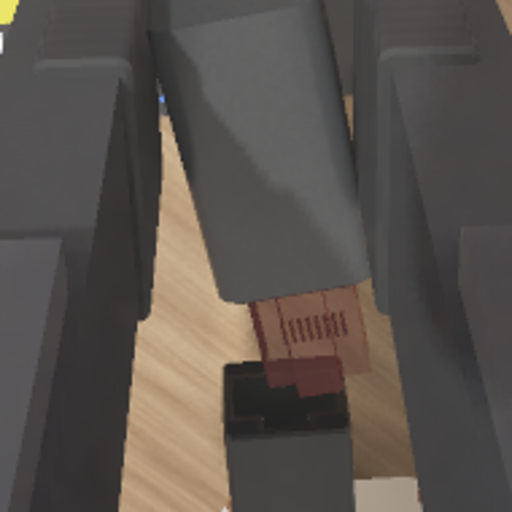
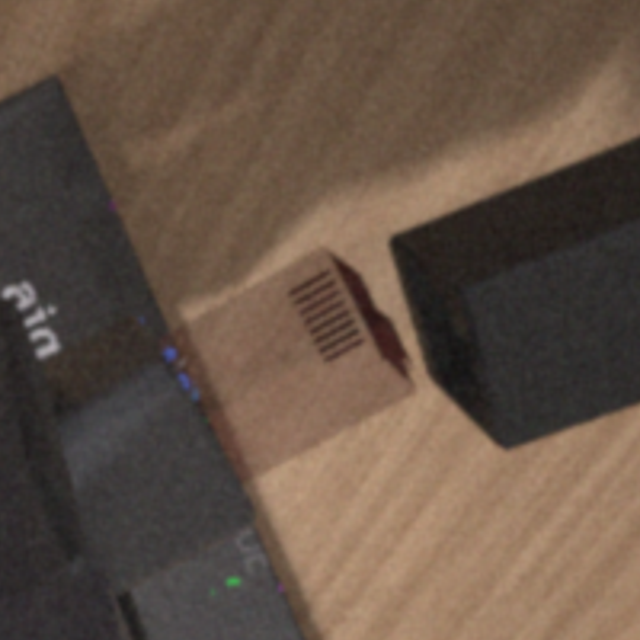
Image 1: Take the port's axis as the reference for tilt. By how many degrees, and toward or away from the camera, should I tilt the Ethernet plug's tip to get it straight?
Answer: 3.6 degrees, toward the camera.
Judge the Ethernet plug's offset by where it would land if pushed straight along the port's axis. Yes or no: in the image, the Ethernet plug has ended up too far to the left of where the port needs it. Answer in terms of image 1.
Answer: No
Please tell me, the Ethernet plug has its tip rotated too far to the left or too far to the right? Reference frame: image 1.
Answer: Too far to the right.
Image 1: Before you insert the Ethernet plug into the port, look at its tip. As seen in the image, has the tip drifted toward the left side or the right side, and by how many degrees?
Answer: The right side, 7.4 degrees
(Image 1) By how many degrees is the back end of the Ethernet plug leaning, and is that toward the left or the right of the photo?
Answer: 7.4°, toward the left.
